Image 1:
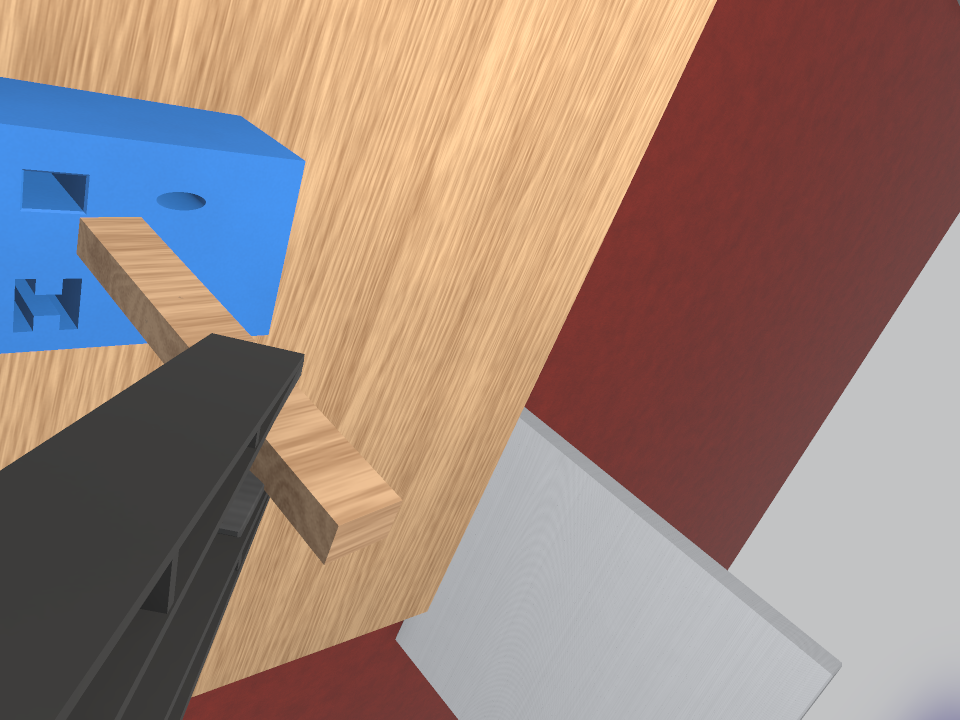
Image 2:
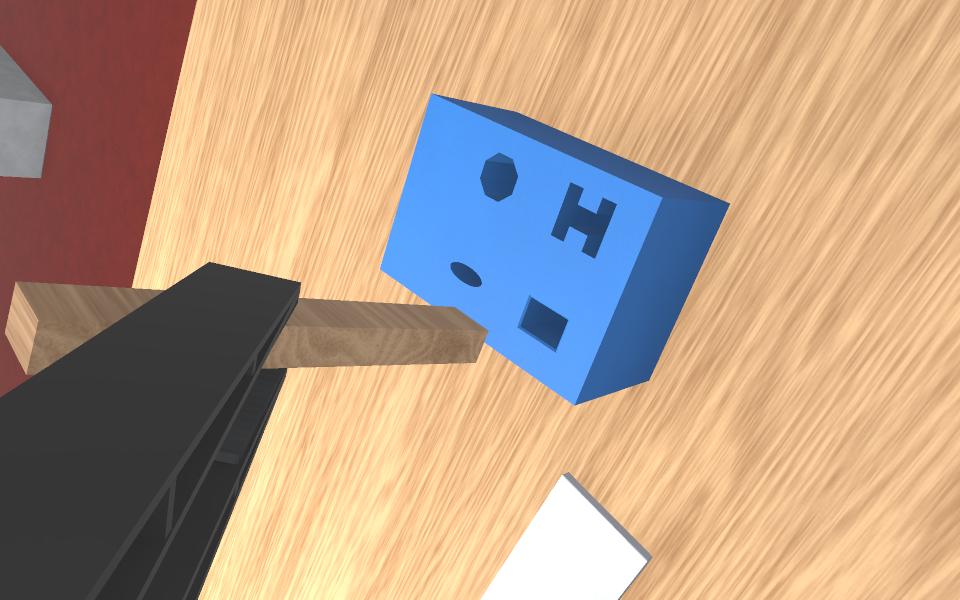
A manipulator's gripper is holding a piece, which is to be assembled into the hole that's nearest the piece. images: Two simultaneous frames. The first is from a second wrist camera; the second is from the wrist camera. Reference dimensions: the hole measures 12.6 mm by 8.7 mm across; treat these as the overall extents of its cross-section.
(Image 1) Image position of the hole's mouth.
(55, 192)
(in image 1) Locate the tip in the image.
(109, 235)
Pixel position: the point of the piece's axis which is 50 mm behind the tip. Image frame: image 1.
(229, 375)
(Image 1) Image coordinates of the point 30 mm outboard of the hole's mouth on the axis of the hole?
(100, 247)
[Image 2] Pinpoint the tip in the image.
(465, 334)
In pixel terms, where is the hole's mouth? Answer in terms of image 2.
(542, 323)
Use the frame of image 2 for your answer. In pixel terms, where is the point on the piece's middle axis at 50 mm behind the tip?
(275, 331)
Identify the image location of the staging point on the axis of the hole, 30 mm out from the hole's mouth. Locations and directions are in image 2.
(465, 335)
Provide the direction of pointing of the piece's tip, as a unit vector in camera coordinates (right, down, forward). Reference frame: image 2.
[0.67, 0.06, 0.74]
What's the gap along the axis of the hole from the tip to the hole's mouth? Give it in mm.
26.8 mm
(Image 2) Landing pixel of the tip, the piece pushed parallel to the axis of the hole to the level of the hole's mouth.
(533, 323)
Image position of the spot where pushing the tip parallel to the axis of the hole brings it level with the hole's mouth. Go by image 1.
(68, 187)
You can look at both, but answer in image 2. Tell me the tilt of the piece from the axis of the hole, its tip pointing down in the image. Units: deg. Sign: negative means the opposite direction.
7
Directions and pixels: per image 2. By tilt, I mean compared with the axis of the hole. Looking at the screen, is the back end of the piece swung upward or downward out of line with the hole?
upward
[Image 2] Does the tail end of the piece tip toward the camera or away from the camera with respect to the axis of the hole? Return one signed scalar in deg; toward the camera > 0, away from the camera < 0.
-1
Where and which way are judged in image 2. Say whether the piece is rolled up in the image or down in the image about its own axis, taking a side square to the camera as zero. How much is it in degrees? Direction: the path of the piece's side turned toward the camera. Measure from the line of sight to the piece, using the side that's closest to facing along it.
Down, 27 degrees
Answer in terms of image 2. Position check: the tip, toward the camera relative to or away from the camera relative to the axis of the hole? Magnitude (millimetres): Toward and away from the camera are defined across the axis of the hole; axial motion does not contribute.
Away, 3.0 mm
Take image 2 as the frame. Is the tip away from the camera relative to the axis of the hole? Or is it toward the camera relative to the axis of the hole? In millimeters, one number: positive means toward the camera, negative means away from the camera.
-3.0
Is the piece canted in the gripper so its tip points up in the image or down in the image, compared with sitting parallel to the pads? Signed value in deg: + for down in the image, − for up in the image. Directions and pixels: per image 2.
10
